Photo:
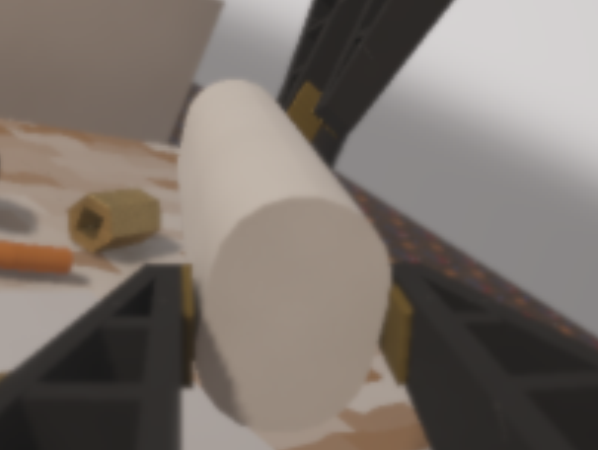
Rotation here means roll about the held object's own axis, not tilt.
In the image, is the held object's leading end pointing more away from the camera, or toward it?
away

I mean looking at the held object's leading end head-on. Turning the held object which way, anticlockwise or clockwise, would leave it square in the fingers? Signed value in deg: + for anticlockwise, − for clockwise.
-11

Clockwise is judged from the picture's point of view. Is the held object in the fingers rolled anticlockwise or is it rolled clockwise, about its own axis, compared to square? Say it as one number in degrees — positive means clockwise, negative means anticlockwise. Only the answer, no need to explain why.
+11
